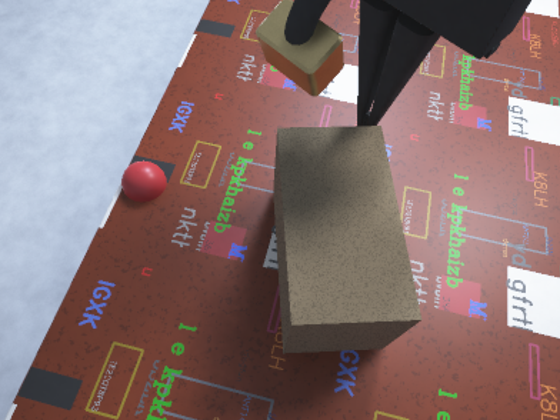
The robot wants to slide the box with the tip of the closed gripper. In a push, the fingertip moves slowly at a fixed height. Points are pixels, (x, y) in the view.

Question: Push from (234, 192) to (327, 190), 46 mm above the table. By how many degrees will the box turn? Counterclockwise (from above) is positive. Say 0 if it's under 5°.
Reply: -31
